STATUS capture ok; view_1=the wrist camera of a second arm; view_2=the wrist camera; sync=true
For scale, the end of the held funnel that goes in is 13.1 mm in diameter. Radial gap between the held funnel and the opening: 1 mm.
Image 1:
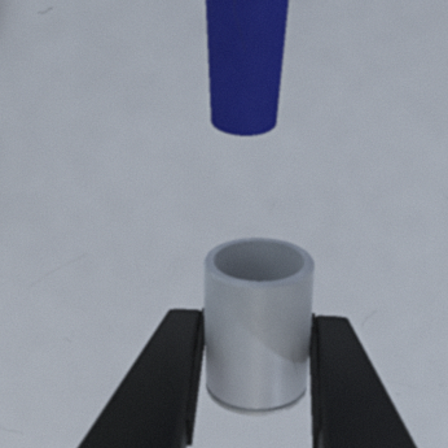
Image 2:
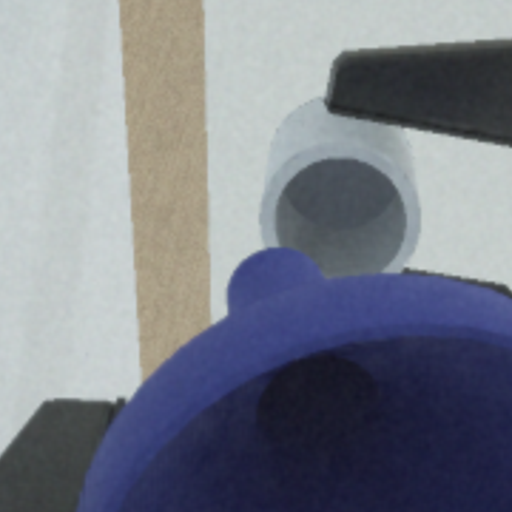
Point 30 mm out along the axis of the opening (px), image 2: [340, 309]
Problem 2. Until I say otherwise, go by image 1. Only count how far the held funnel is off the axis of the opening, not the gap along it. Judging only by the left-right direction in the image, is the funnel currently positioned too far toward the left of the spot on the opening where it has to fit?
Yes
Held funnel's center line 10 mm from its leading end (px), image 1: [245, 57]
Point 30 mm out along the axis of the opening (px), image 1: [262, 72]
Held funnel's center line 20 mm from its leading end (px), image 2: [302, 365]
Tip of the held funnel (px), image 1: [243, 121]
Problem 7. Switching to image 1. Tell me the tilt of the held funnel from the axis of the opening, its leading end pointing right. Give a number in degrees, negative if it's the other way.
-1
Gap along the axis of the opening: 21.1 mm
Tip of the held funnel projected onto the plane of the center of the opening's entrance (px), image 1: [242, 244]
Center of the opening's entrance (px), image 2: [340, 222]
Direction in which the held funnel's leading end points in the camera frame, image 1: [-0.04, 0.75, 0.66]
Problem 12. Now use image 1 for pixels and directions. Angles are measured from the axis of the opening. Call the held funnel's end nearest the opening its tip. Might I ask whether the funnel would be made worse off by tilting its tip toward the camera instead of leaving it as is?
No
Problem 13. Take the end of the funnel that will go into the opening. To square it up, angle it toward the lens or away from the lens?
Toward the lens
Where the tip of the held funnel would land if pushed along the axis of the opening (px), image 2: [283, 235]
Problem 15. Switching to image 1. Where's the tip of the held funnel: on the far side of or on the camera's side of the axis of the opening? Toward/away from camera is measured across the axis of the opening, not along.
Far side
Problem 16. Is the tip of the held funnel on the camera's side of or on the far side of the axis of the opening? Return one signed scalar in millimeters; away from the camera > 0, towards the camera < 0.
6.2
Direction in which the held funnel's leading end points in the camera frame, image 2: [-0.18, -0.41, 0.89]
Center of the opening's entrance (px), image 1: [259, 260]
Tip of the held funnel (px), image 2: [276, 295]
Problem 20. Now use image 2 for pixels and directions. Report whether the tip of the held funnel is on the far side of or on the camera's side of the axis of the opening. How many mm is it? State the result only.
2.0 mm to the far side
